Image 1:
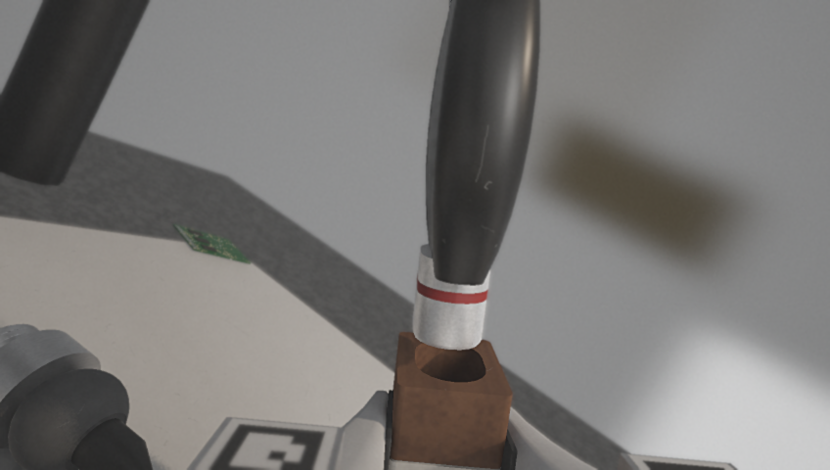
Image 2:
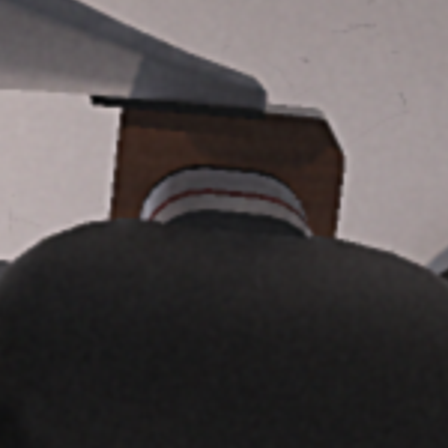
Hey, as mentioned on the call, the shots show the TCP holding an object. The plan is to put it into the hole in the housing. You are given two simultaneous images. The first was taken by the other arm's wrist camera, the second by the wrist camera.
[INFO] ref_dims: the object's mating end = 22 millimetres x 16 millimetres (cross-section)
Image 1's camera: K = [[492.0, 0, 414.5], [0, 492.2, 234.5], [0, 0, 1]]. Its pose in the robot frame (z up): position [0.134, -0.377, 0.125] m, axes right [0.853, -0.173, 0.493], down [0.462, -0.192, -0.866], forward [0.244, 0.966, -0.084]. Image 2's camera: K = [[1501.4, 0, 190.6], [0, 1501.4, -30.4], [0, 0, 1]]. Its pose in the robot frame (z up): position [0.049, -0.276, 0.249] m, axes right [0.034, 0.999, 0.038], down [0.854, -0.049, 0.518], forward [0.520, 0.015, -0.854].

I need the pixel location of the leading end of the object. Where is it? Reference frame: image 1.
[445, 331]
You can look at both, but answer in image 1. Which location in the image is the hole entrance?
[449, 359]
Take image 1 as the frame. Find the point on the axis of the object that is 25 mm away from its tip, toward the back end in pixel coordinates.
[457, 228]
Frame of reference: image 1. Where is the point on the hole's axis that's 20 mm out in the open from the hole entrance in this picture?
[460, 279]
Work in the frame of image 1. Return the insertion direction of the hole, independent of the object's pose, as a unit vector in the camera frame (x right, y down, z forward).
[-0.11, 0.98, 0.17]
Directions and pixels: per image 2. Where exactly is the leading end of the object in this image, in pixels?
[223, 228]
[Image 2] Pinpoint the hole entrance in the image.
[222, 226]
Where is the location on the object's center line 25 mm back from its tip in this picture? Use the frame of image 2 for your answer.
[234, 294]
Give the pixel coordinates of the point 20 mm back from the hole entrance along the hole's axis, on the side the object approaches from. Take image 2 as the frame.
[229, 276]
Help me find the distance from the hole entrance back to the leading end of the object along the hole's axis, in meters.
0.0071
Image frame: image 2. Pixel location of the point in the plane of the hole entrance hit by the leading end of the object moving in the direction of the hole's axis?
[220, 212]
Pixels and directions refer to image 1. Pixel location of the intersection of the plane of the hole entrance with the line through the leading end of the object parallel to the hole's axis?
[441, 359]
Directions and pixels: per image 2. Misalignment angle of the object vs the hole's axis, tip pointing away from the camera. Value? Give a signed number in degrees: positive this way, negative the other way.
0.3
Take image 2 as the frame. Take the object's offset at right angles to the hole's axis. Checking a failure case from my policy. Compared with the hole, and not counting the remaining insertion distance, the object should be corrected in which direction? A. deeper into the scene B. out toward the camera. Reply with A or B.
A
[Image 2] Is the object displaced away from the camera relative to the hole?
No
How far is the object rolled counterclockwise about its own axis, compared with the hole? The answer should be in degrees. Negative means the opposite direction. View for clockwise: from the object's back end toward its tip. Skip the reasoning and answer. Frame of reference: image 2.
0.0
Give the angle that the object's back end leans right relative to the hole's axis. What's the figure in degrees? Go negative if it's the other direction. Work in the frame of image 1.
-0.5
